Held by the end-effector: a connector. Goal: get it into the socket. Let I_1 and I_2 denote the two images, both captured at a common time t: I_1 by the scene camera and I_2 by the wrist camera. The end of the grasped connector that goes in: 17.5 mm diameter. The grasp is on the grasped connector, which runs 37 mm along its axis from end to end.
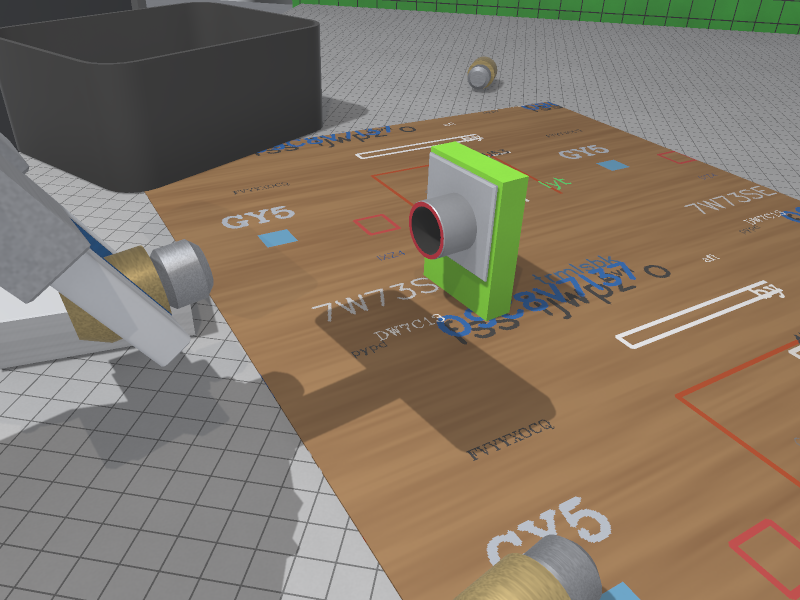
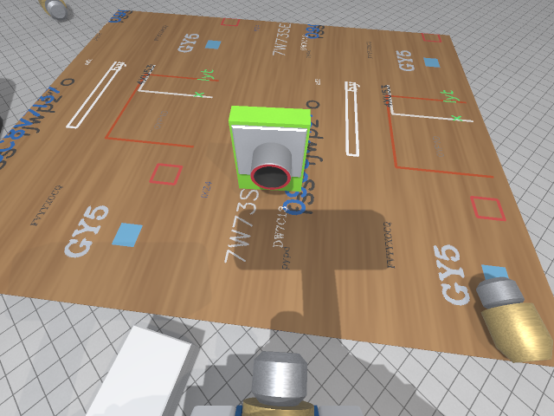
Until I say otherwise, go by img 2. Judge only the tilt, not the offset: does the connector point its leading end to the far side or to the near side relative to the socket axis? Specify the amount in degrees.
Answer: near side, 6 deg
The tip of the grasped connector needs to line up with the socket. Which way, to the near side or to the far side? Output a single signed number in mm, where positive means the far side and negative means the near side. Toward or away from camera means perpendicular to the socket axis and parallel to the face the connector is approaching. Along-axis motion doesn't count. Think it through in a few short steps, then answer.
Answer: Img 2: leading end at [280, 352], socket at [270, 177]
Img 1: leading end at [204, 265], socket at [425, 230]
Let g be the gap along the axis, d the offset away from img 2's camera, and s the offset to the right in img 2
s ≈ 8.7 mm
In img 2 it looks 57.2 mm out along the axis: 0.78 g + 0.62 d - 0.02 s = 57.2
In img 1 it looks -7.5 mm across the axis (down is positive): 0.84 d + 0.54 s = -7.5
Solving: g = 85.1 mm, d = -14.5 mm
So: 14.5
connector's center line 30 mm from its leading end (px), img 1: [96, 304]
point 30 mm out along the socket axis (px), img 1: [355, 250]
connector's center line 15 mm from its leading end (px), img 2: [278, 406]
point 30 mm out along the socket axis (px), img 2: [266, 226]
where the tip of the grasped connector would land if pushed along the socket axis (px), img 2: [288, 160]
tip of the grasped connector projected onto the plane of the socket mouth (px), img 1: [443, 203]
